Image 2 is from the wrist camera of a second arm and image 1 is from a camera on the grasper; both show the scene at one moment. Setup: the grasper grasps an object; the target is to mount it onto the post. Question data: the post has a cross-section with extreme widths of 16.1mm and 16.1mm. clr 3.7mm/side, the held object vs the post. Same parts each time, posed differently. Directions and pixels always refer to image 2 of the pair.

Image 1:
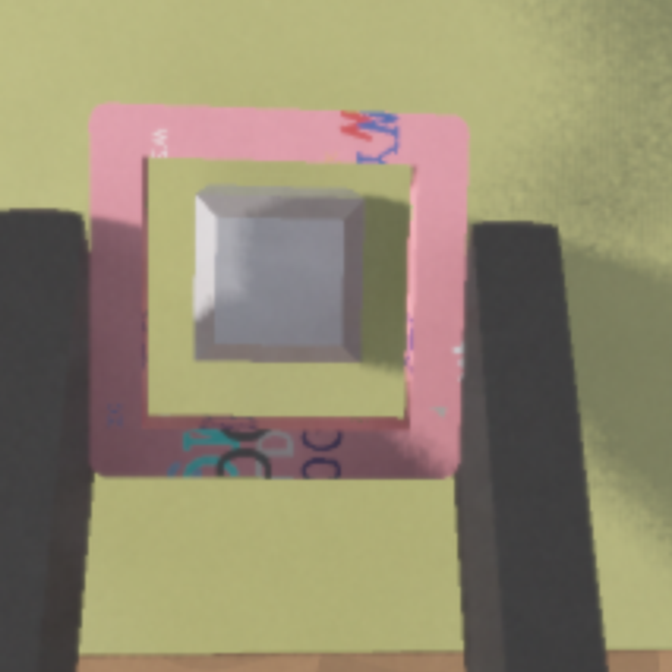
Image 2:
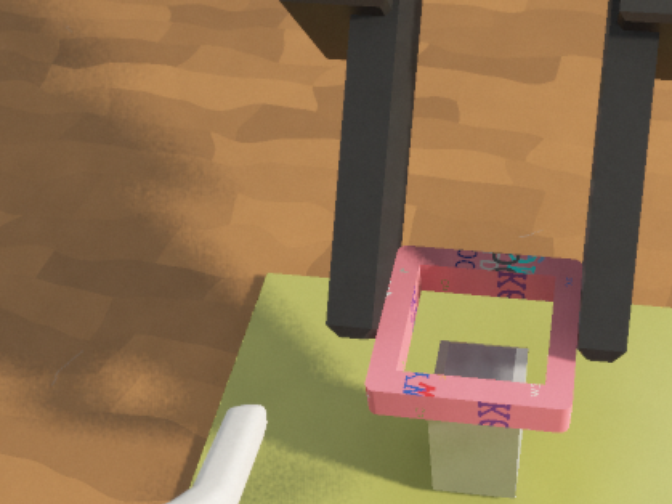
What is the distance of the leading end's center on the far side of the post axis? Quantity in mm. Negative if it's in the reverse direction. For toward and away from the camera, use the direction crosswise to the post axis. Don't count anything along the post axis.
0

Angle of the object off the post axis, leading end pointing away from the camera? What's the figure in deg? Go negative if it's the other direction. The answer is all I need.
0.0

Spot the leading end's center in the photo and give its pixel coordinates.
x=479, y=346

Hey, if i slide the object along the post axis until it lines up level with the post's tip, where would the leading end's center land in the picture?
x=478, y=371

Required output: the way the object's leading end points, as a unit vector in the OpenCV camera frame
[0.02, 0.61, 0.79]

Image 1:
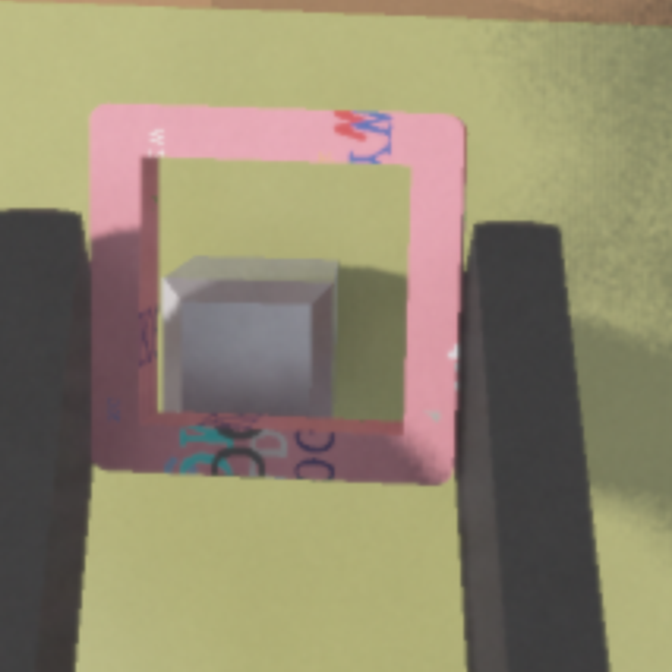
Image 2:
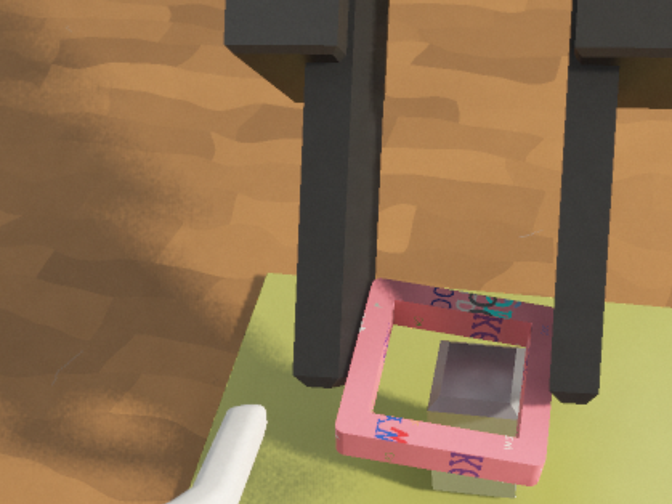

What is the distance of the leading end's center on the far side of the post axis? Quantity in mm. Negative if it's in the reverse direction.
-7

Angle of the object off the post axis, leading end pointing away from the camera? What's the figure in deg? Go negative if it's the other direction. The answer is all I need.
+1.1

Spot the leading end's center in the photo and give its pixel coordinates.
x=450, y=389

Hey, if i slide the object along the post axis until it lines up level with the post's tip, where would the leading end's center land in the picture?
x=450, y=405

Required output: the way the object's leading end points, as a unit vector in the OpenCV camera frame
[-0.10, 0.59, 0.80]

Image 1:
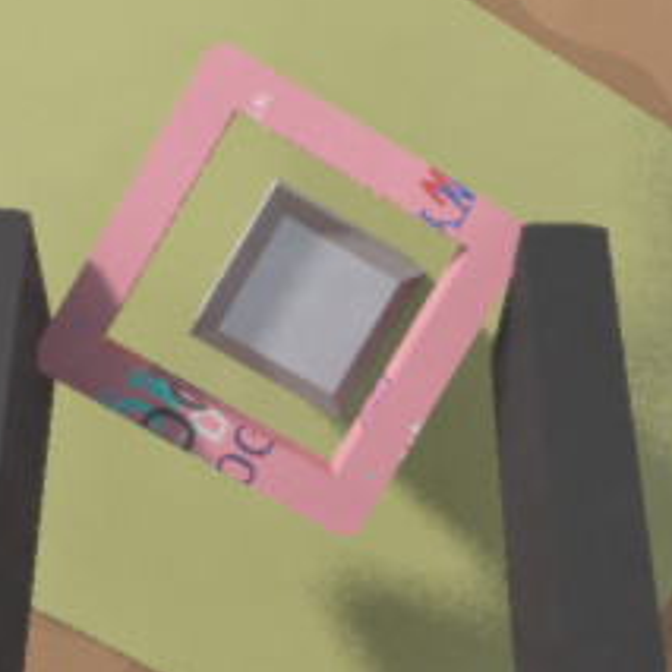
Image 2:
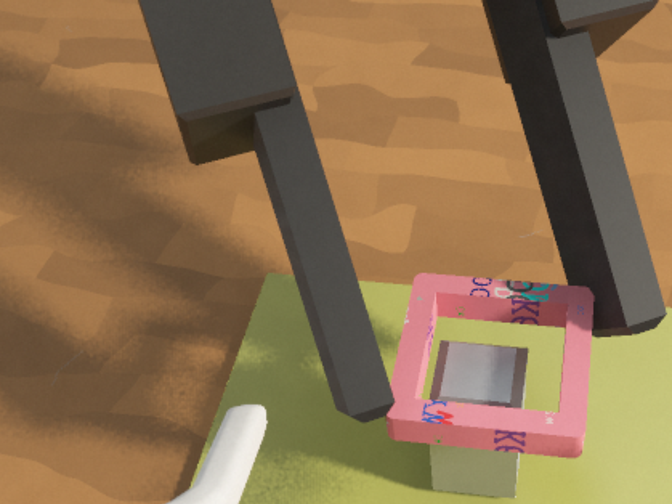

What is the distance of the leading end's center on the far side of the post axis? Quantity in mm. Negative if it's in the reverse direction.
0

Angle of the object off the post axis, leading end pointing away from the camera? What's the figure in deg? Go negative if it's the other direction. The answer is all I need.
+0.5

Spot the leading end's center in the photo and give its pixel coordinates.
x=493, y=372

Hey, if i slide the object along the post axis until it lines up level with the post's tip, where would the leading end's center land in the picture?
x=493, y=373

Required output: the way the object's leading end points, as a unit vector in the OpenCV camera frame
[0.02, 0.60, 0.80]

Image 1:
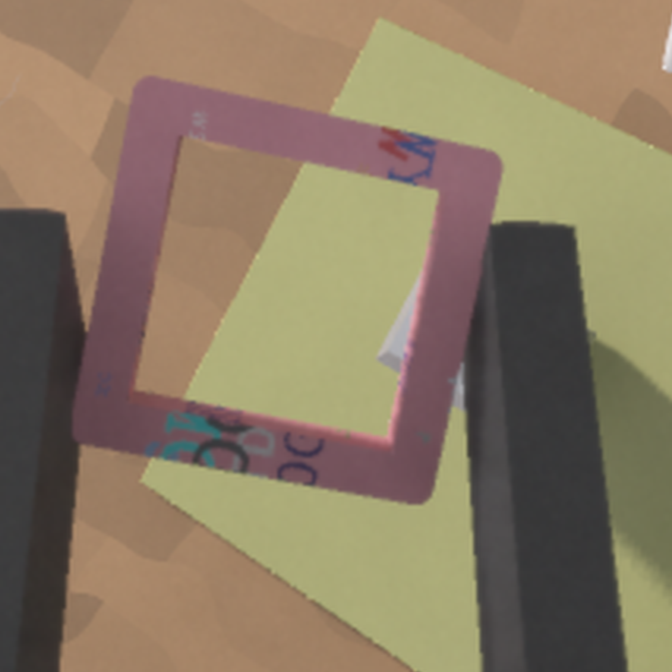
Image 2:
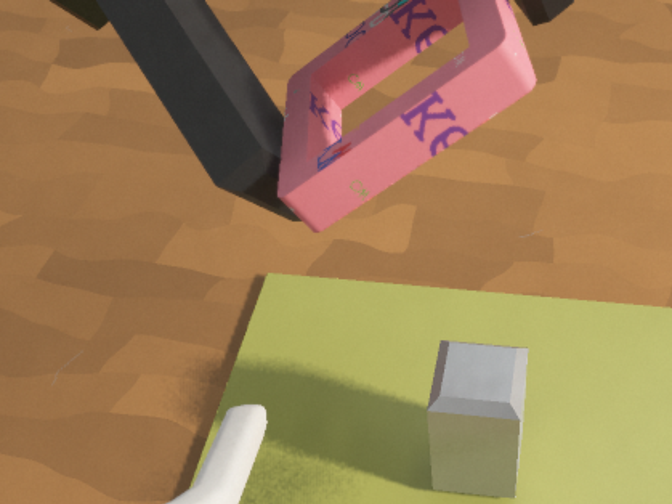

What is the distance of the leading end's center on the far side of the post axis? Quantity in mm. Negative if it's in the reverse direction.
+1

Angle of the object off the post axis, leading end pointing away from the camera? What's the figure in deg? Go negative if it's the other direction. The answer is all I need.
-6.0

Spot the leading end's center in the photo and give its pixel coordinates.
x=412, y=101

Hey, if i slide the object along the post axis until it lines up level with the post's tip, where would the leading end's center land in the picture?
x=430, y=366

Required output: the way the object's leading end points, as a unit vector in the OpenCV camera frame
[0.56, 0.56, 0.61]
